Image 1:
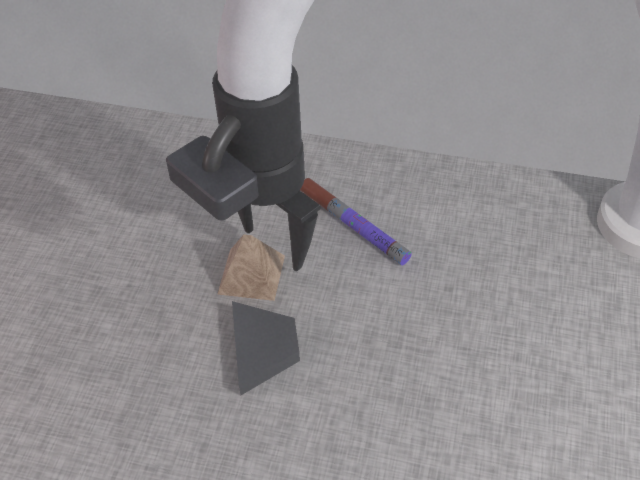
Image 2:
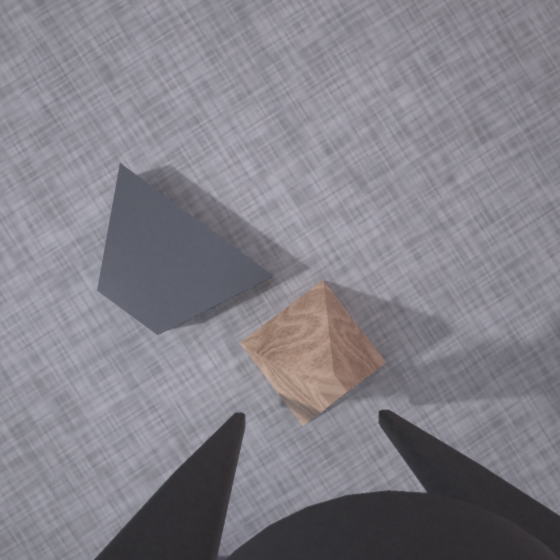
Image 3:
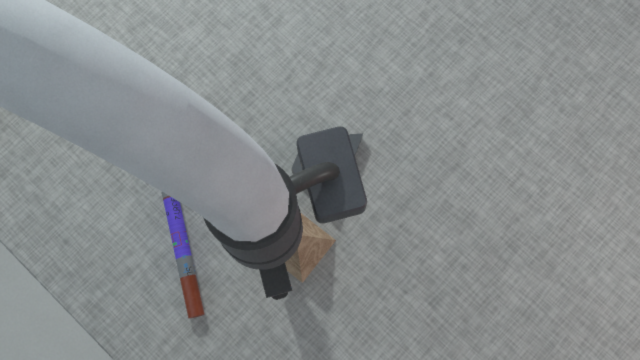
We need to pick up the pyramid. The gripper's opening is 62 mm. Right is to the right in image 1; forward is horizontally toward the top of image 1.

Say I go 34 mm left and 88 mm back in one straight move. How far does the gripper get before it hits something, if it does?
About 16 mm
